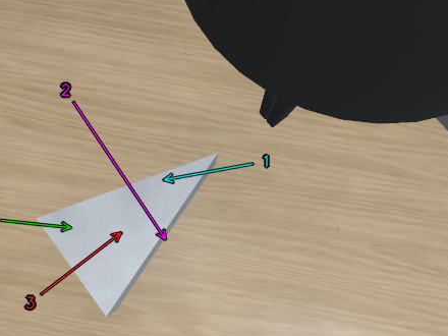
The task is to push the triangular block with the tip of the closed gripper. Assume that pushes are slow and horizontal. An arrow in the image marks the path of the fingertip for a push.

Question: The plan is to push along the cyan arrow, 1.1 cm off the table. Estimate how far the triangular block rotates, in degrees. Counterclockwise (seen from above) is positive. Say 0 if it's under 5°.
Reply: 27
